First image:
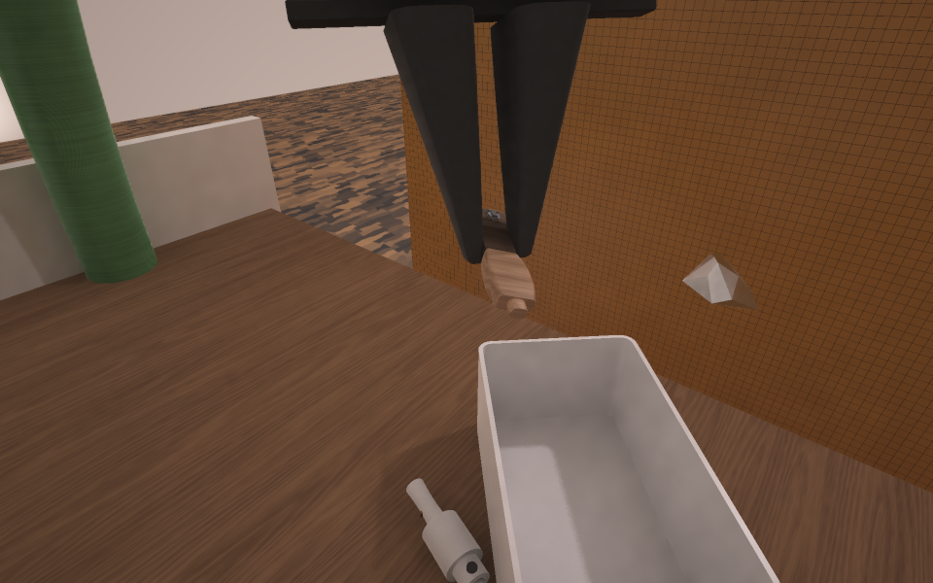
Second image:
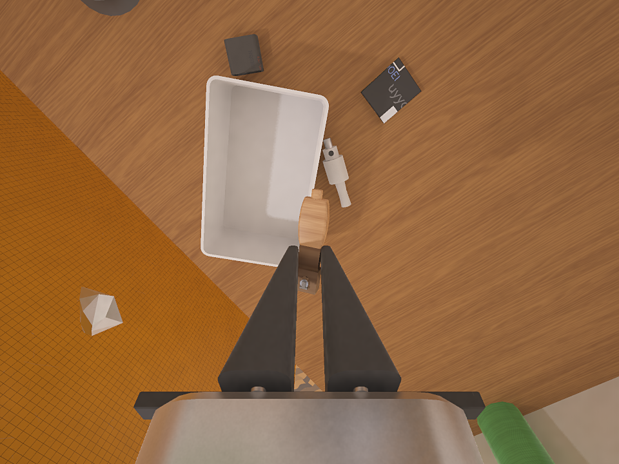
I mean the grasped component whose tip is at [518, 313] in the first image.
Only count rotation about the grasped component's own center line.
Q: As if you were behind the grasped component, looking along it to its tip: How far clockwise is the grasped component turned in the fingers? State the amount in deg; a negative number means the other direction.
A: -16.7
